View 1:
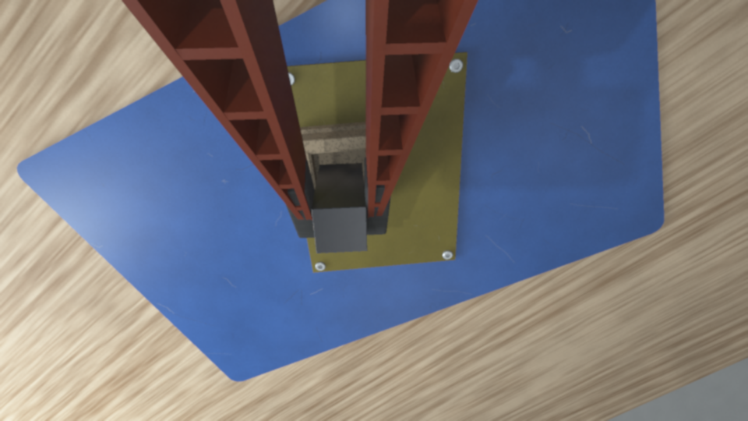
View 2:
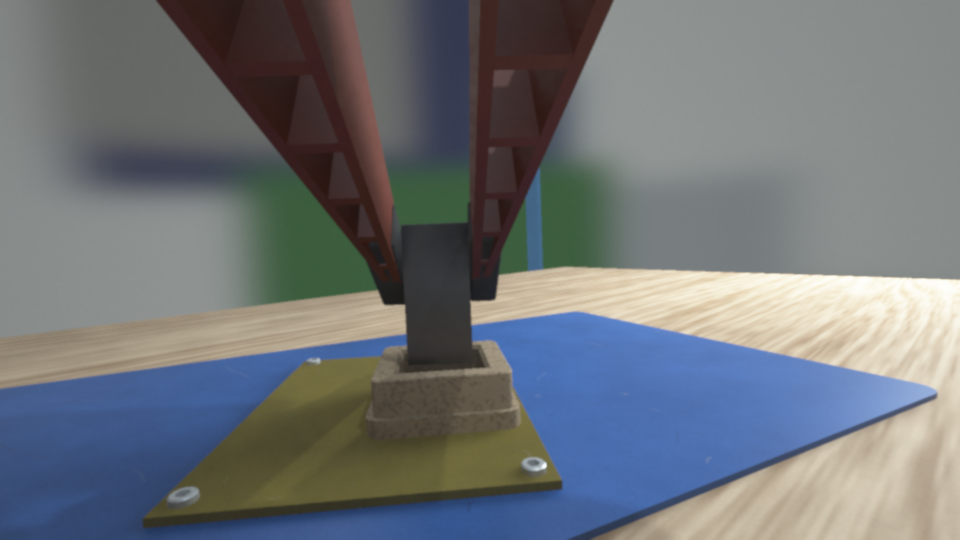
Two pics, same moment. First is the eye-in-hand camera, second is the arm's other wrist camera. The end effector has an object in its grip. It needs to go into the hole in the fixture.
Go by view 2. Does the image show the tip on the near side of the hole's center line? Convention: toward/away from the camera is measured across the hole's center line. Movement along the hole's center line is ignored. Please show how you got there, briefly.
View 2: tip at [441, 355], hole at [441, 357]
View 1: tip at [342, 182], hole at [341, 178]
Let g be the gap along the axis, d the offset away from view 2's camera, and s the offset to the right in view 2
s ≈ 0.2 mm
In view 2 it looks 0.8 mm out along the axis: 0.97 g + 0.26 d = 0.8
In view 1 it looks 2.2 mm out along the axis: 0.41 g + 0.9 d + 0.12 s = 2.2
Solving: g = 0.2 mm, d = 2.3 mm
=> No
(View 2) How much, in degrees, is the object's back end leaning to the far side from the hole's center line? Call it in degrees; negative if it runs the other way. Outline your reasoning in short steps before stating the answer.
If it were straight, the object would be seen about 75° from end-on
It's seen about 75° from end-on
Its back end leans 75 - 75 = 0°
=> 0
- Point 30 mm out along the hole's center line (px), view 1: [340, 207]
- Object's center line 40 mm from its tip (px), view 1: [340, 224]
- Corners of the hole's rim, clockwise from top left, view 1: [310, 154], [367, 150], [370, 200], [318, 204]
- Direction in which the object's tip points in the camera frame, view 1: [-0.06, -0.48, 0.88]
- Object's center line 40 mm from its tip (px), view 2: [436, 237]
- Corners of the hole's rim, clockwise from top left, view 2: [403, 350], [477, 345], [486, 366], [397, 372]
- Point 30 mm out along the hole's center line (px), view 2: [437, 268]
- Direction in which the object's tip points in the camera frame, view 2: [0.04, 1.00, 0.07]
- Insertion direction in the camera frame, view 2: [0.04, 1.00, 0.07]
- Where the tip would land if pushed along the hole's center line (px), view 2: [441, 355]
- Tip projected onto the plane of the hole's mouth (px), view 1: [342, 182]
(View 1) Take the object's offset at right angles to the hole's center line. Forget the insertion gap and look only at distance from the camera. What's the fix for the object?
Move it toward the camera.
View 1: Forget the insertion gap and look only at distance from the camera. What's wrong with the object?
Too far from the camera.
